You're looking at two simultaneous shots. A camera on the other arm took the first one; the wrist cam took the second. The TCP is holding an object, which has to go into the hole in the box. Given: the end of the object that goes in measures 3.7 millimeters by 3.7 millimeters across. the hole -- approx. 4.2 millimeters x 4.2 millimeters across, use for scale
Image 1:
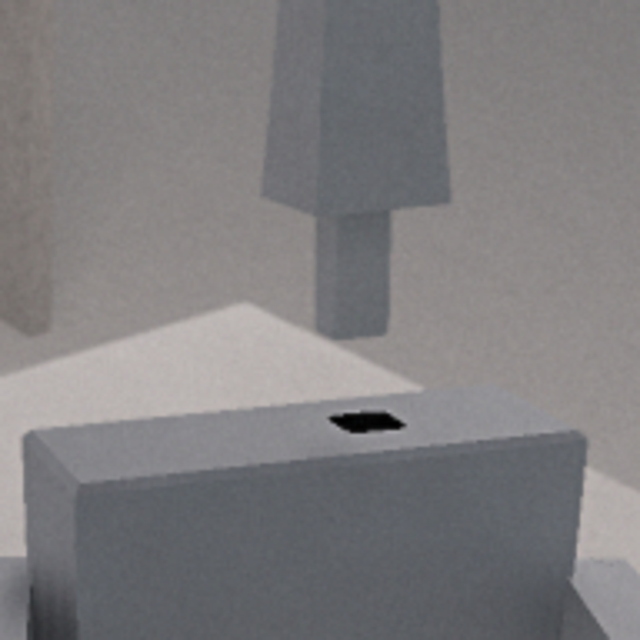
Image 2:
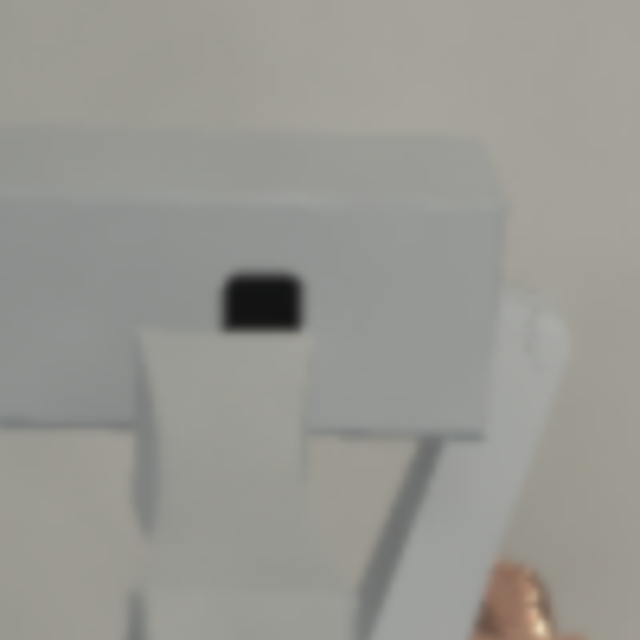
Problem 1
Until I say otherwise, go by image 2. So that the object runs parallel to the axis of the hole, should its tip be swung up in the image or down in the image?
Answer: Up
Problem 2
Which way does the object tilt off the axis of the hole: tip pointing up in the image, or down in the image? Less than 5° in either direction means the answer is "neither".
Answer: neither
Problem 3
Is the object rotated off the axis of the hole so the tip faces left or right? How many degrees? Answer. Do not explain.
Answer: Right, 1°
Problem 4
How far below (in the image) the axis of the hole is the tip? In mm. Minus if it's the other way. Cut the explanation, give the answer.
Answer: 2.0
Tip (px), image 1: (351, 332)
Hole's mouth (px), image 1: (367, 422)
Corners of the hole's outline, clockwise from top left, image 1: (323, 416), (384, 410), (411, 428), (349, 434)
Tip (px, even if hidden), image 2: (219, 384)
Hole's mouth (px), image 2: (261, 313)
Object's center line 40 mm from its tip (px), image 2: (232, 620)
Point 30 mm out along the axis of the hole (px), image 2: (289, 483)
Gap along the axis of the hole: 6.2 mm
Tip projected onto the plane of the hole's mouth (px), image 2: (216, 352)
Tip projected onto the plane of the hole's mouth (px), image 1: (347, 434)
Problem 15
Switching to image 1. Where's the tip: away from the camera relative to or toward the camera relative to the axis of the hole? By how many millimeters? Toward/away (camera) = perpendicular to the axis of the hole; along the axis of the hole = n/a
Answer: Toward, 2.7 mm
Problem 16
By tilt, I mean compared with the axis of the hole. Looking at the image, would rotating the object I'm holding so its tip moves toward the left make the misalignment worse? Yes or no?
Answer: No
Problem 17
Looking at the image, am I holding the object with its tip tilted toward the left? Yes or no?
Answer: No
